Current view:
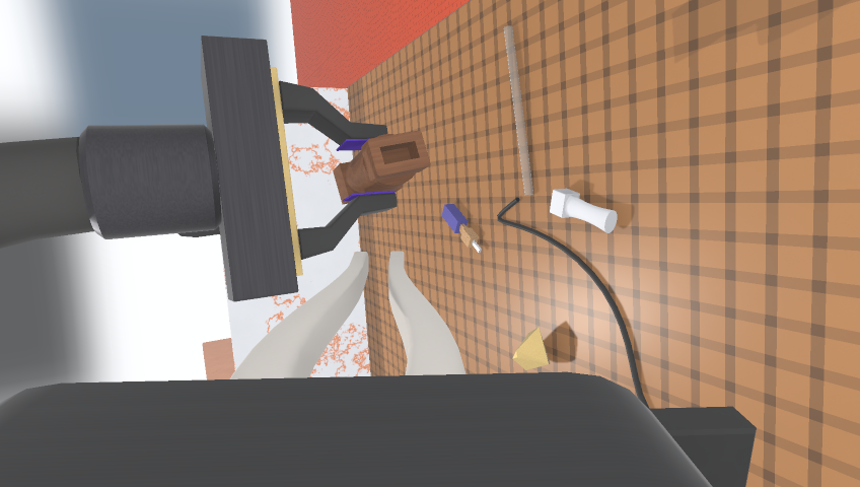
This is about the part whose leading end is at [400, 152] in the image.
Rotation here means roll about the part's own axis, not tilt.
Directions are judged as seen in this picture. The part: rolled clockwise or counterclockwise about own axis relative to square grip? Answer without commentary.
Counterclockwise

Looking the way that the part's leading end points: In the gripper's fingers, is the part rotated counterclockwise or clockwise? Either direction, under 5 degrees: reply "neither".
Clockwise

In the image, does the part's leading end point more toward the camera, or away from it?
Toward
